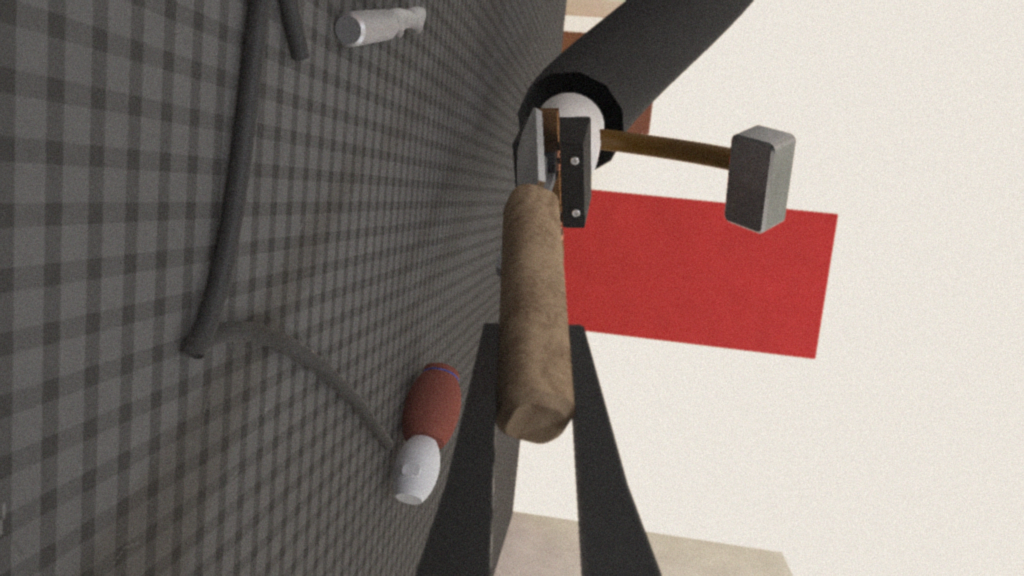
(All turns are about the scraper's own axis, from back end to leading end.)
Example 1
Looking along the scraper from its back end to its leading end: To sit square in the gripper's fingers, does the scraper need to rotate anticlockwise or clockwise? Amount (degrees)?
20° anticlockwise

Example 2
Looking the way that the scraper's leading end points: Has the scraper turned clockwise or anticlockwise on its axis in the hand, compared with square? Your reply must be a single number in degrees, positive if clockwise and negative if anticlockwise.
20

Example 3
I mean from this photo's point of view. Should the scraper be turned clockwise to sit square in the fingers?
No
